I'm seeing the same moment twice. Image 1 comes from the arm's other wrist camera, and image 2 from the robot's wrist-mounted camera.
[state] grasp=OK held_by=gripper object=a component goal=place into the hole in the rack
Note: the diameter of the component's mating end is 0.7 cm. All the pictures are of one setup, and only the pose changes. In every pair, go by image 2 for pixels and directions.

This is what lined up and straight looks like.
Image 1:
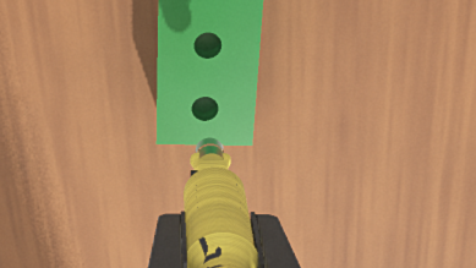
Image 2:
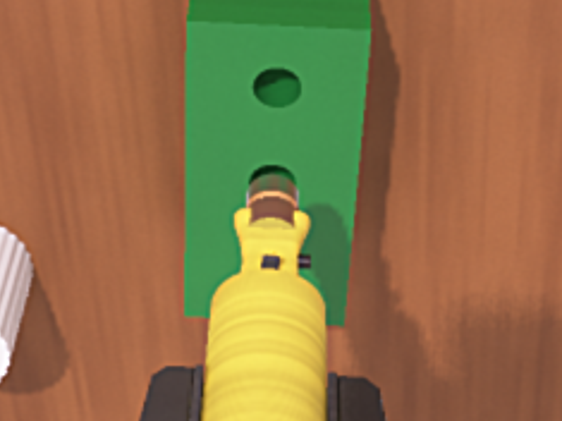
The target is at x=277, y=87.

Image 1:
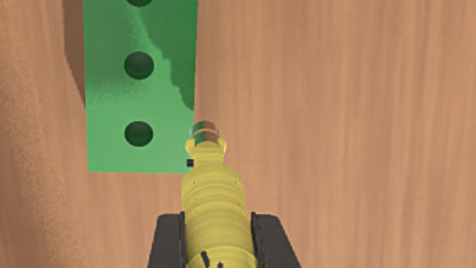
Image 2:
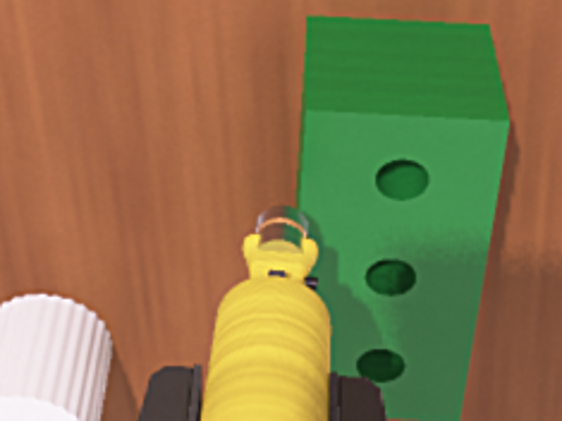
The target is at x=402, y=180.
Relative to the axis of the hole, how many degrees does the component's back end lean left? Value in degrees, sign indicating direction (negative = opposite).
1

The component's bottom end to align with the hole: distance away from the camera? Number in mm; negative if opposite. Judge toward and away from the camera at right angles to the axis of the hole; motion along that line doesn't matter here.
-2.6

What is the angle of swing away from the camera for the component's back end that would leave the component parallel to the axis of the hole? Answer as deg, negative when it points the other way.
10

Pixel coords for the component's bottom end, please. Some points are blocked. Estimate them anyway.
x=282, y=224

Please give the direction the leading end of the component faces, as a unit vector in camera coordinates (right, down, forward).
[0.10, -0.33, 0.94]

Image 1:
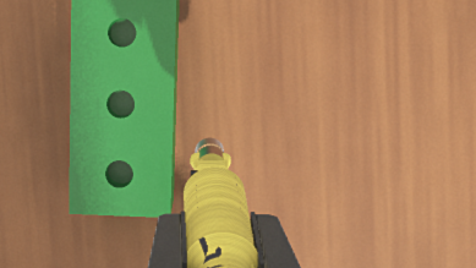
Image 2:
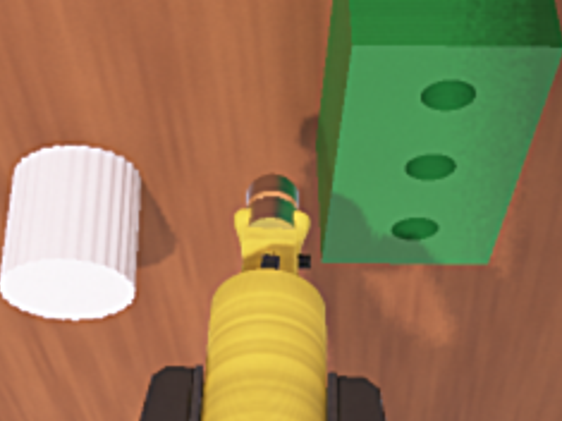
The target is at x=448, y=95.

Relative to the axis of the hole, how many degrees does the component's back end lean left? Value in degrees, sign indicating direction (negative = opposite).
1

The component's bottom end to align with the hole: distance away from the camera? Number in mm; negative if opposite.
-6.0

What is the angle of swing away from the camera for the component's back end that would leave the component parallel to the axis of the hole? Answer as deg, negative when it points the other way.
19

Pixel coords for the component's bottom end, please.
x=273, y=192

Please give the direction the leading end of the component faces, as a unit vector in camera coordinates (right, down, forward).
[0.06, -0.48, 0.87]

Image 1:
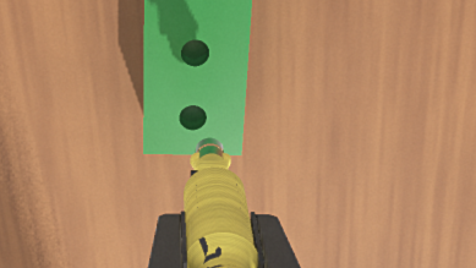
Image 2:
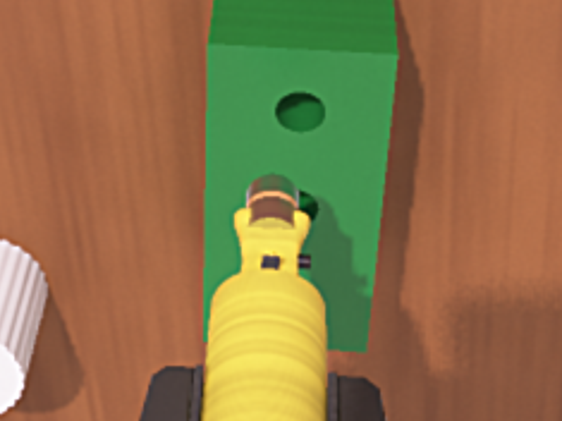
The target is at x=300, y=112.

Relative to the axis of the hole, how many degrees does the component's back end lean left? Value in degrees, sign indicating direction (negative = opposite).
0

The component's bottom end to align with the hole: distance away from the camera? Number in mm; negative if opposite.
0.1

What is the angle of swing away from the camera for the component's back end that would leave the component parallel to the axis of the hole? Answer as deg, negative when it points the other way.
0

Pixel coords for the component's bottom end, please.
x=273, y=192

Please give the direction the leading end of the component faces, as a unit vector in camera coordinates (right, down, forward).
[0.06, -0.48, 0.87]

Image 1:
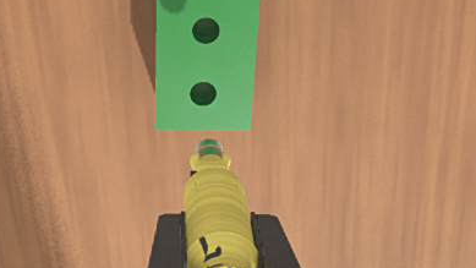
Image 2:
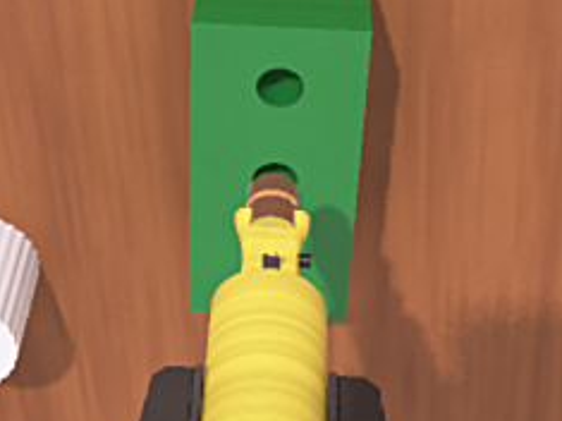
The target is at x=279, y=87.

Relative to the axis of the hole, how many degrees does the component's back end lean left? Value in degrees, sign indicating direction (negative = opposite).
0

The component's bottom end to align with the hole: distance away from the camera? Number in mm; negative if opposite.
3.1

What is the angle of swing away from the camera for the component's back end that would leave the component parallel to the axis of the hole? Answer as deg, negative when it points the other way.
0

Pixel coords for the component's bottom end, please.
x=273, y=190

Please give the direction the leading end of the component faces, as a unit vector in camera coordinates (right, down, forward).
[0.07, -0.49, 0.87]

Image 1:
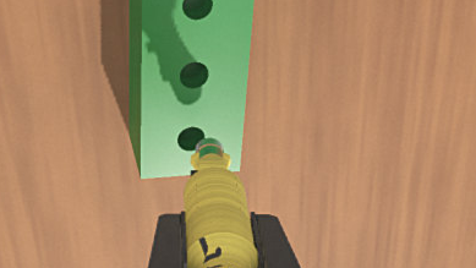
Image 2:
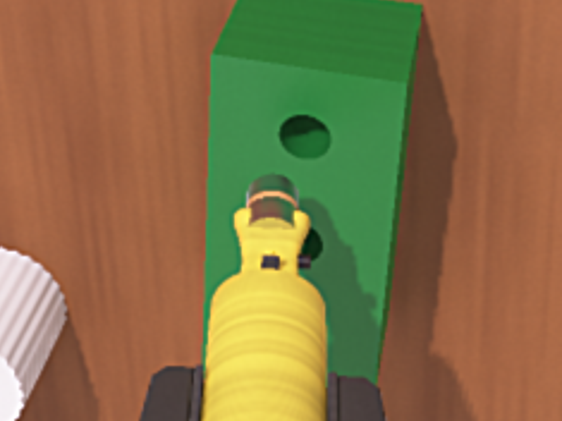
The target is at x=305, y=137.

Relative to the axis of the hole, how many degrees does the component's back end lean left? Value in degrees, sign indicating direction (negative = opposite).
-11

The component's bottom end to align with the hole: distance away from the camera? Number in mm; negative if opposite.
-3.2

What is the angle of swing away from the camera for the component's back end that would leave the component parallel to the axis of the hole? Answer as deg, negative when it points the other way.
-2

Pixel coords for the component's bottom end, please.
x=273, y=192

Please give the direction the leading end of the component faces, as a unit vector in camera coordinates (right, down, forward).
[0.06, -0.48, 0.87]
